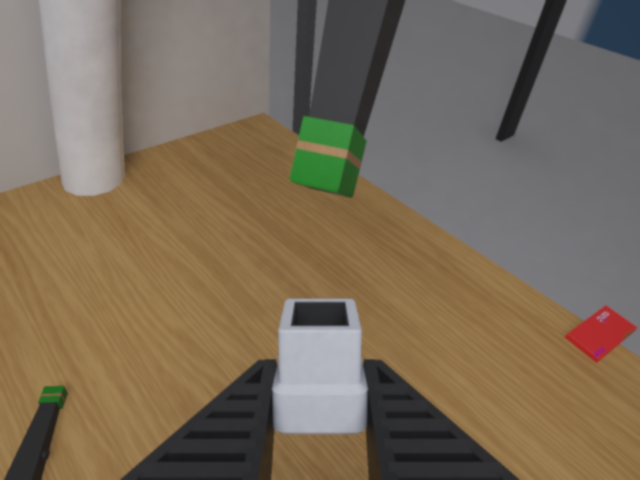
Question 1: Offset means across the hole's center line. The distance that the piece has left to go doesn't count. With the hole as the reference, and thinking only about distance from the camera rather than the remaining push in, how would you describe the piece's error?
Further from the camera than the target

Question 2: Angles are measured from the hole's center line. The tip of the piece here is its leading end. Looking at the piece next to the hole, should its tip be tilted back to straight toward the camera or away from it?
Its tip should be tilted back away from the camera.

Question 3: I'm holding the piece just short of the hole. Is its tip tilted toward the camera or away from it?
Toward the camera.

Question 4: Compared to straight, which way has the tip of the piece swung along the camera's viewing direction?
Toward the camera

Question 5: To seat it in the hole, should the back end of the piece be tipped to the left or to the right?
left

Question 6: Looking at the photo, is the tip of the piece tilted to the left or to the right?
To the left.
